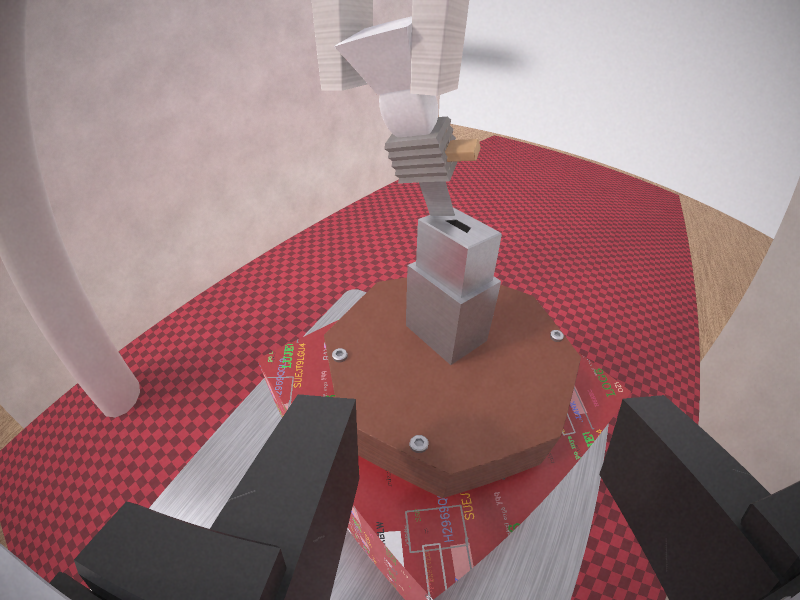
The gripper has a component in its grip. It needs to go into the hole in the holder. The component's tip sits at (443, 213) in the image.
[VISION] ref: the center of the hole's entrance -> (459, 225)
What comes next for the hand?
Tilt the component's tail end 16° right and 14° farther from the camera, pivoting on its tip. Roll it 30° clockwise, as seen from its tail end. Shift the component 5 mm right and 4 mm closer to the camera. Then guide it straight in.
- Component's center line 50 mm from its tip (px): (392, 58)
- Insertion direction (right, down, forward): [-0.01, 0.76, 0.65]
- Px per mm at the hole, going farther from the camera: 1.6
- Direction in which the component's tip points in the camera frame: [0.30, 0.60, 0.74]
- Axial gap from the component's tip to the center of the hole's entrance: 1 mm
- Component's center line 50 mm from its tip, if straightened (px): (454, 46)
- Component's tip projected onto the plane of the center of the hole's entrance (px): (443, 217)
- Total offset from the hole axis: 7 mm
